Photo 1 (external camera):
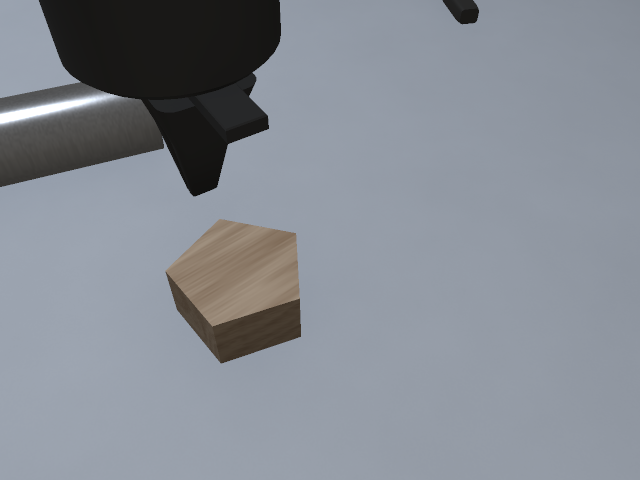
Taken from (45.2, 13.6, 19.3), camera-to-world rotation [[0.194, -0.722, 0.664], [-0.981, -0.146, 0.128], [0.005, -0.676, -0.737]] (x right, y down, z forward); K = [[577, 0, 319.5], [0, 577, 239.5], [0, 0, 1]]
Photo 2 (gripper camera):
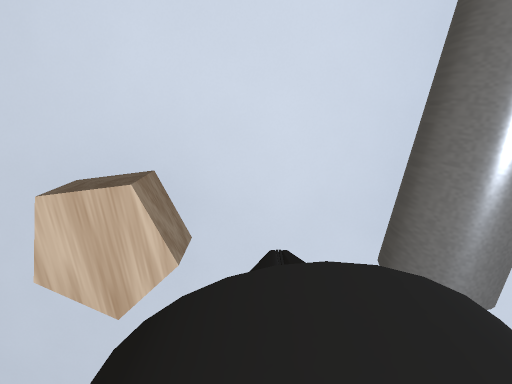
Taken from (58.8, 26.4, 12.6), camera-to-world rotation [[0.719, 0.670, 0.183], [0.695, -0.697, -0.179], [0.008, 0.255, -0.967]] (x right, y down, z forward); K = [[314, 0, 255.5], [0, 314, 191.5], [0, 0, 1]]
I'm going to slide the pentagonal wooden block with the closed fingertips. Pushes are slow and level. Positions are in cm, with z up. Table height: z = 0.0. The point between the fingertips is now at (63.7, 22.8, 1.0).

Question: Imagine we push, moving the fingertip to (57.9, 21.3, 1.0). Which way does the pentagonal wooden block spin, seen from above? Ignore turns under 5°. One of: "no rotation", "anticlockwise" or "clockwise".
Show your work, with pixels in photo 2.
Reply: The push goes from (278, 263) to (143, 192).
In photo 2, it goes mostly left.
The center of mass is at (115, 238).
The push's line passes above the center of mass.
Pushing left, above the center of mass, turns it counterclockwise.
Answer: anticlockwise
